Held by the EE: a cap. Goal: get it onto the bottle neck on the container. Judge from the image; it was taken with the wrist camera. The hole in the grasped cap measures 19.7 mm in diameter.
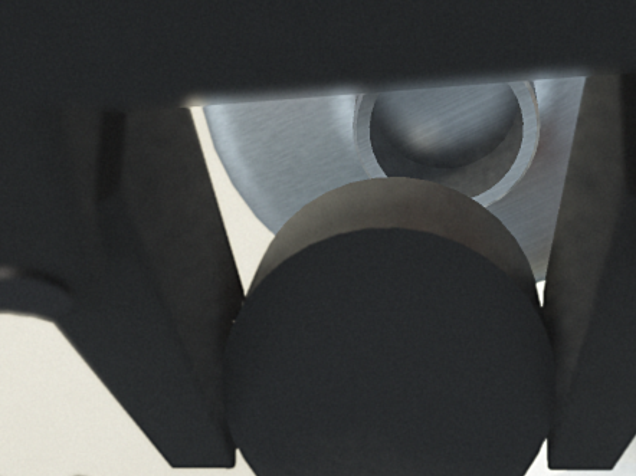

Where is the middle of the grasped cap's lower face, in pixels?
(394, 321)
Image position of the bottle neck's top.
(446, 131)
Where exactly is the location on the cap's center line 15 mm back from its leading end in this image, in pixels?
(388, 389)
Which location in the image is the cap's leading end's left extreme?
(249, 320)
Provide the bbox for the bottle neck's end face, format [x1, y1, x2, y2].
[353, 37, 540, 217]
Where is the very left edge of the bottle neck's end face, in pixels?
(352, 130)
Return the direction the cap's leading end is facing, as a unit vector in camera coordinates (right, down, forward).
[0.03, -0.42, 0.91]
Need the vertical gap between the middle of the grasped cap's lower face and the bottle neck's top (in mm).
35 mm
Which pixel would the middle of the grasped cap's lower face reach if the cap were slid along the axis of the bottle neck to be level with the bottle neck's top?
(401, 152)
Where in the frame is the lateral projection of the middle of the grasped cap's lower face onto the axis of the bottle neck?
(450, 296)
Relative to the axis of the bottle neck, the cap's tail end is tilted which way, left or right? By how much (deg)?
0°
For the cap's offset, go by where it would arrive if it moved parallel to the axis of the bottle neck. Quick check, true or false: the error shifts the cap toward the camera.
False
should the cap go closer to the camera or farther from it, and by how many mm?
closer to the camera, 2 mm
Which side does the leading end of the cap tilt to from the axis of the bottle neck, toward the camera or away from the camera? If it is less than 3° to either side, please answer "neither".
Away
